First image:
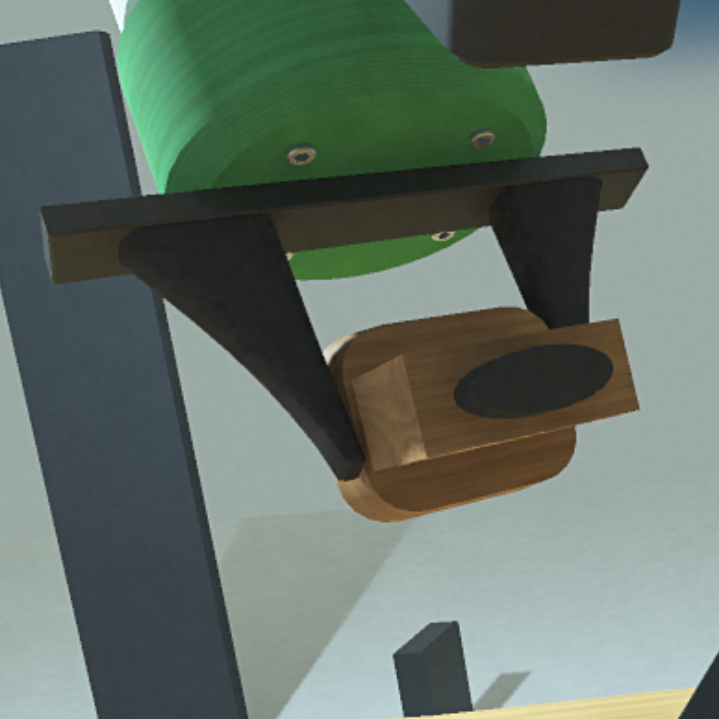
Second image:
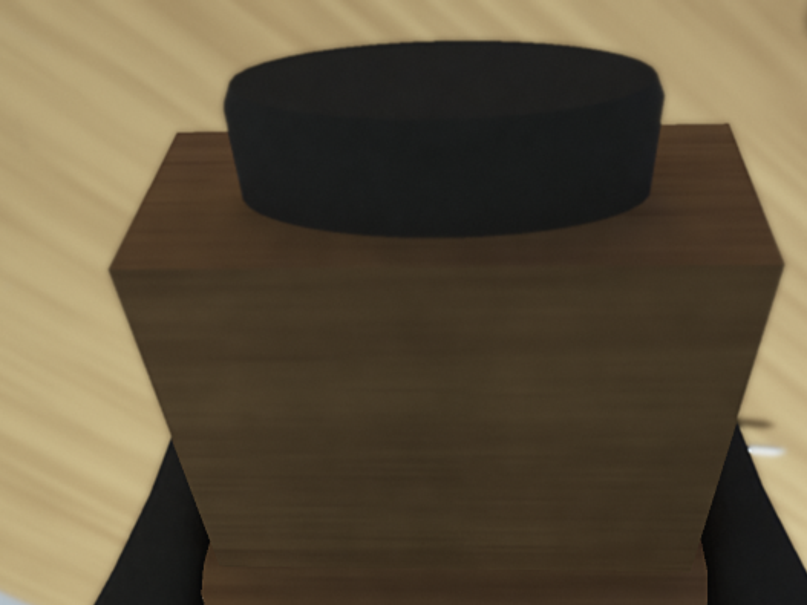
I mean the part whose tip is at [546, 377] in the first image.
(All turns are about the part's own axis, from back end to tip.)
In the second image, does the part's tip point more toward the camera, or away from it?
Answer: Toward

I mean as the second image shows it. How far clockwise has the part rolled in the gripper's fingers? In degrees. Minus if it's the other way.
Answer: 2

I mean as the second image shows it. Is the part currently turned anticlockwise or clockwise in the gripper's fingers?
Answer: Clockwise

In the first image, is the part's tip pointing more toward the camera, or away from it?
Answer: Toward
